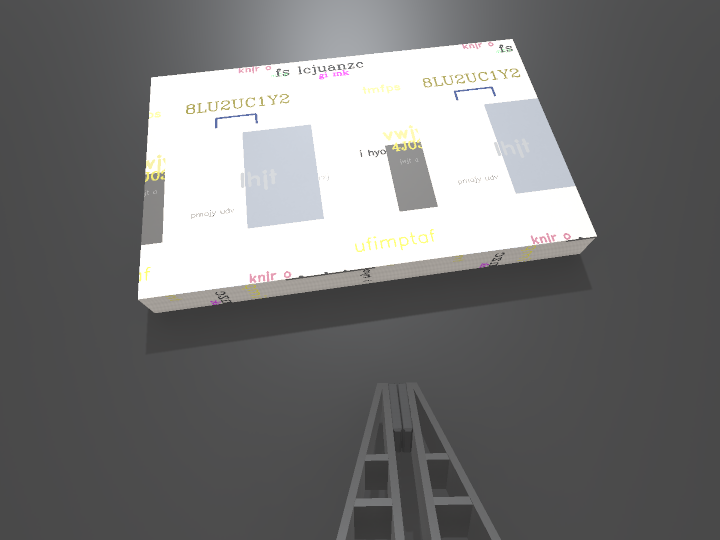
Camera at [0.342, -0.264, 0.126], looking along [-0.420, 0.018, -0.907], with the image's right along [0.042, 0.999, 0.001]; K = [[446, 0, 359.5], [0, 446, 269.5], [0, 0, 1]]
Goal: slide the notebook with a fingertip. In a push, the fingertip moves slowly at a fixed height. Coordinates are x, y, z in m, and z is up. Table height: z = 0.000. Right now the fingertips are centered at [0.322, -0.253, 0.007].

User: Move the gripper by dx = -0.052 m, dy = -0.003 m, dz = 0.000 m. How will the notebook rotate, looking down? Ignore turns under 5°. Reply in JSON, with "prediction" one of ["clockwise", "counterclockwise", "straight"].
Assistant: {"prediction": "straight"}
